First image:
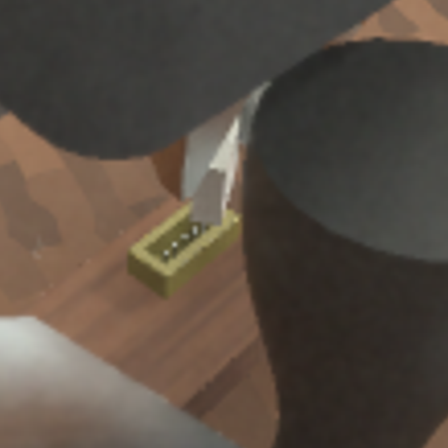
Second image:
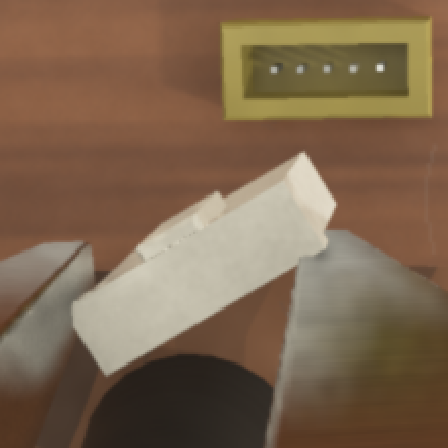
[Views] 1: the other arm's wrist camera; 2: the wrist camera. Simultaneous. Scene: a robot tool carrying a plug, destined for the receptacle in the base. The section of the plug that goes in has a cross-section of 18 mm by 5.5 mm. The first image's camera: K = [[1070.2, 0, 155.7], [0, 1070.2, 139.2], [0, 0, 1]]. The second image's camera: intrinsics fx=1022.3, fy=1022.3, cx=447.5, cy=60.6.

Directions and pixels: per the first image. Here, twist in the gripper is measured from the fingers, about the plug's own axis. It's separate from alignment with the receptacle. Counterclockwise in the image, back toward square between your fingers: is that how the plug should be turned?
No
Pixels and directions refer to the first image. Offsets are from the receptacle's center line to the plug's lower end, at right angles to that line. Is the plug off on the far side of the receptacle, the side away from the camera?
No
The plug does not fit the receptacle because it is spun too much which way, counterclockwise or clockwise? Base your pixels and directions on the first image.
counterclockwise
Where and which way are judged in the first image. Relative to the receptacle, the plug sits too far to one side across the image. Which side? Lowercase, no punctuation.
right
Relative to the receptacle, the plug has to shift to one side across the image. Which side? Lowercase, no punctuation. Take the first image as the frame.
left
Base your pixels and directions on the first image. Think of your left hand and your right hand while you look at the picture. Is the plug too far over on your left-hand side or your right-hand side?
It's too far over on the right-hand side.
